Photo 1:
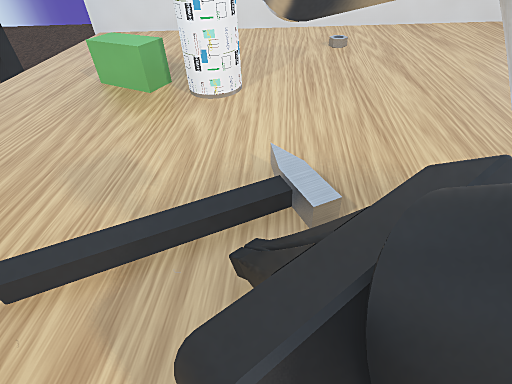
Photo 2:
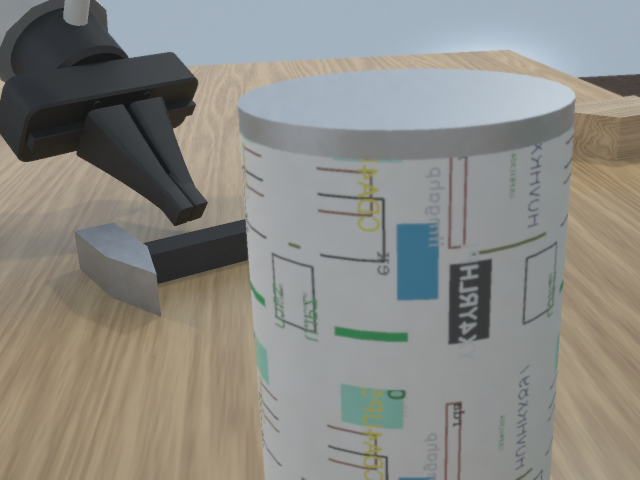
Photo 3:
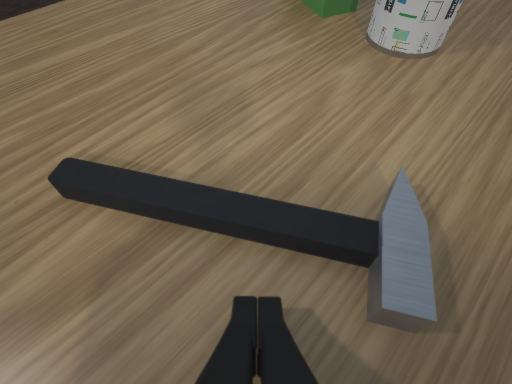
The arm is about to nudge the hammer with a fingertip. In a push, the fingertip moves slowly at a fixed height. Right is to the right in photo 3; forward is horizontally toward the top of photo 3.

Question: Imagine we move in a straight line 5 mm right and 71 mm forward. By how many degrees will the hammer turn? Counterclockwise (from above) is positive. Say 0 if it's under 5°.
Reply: -33

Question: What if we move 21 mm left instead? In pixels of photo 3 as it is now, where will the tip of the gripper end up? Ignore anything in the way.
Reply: (207, 309)

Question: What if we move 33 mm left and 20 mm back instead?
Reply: (171, 363)
